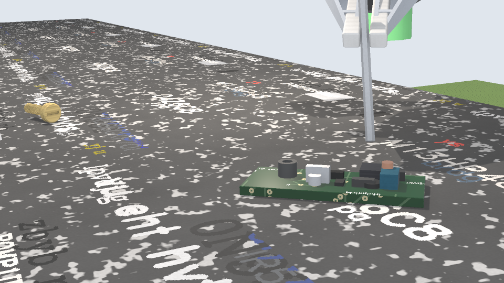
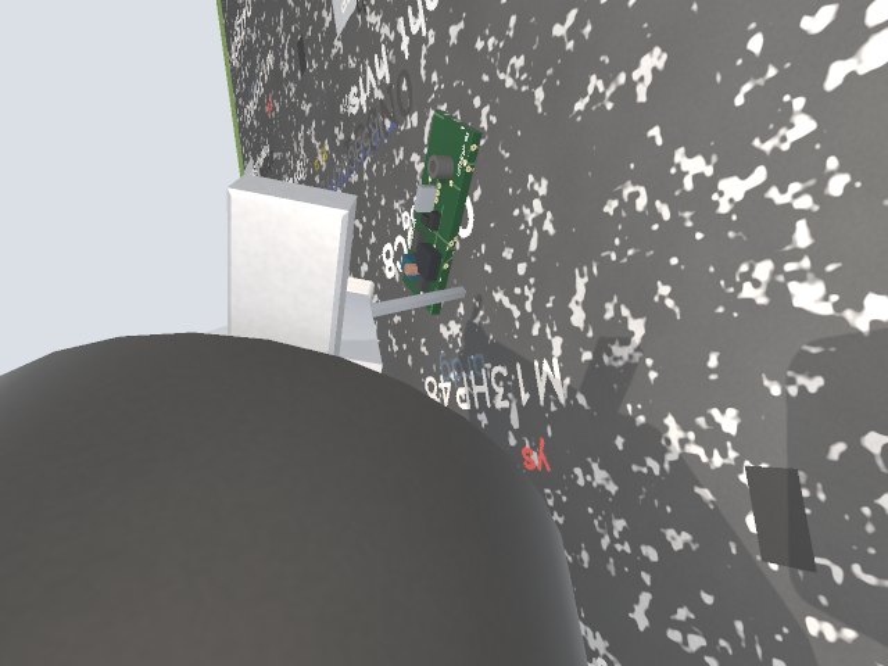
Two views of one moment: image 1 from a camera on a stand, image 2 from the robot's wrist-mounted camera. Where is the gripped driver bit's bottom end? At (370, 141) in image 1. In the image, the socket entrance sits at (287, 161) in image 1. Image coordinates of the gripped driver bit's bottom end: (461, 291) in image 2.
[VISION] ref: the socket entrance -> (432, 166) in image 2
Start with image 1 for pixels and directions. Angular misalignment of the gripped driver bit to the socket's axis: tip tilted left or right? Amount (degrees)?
Right, 3°

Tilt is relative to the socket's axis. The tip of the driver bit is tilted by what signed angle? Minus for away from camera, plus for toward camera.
+20°

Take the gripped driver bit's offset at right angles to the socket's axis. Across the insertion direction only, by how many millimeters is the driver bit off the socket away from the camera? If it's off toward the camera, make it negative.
+27.7 mm

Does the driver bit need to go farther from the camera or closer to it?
Closer to the camera, by 27.7 mm.

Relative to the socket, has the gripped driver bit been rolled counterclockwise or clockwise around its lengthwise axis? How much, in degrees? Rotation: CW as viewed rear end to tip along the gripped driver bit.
Can't tell exactly from this view: probably between 26° clockwise and 23° counterclockwise. A closer look or another angle would help.
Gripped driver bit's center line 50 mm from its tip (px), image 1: (363, 23)
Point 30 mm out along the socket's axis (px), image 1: (286, 82)
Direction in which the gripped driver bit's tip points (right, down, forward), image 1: [0.03, 0.99, -0.10]
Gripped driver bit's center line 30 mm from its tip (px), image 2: (393, 306)
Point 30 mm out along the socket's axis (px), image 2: (343, 161)
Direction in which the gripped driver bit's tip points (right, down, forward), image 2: [0.62, -0.19, 0.76]
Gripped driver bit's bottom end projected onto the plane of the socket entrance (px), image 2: (463, 291)
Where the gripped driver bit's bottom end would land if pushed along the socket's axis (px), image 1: (370, 143)

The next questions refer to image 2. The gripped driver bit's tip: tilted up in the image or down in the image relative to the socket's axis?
Up
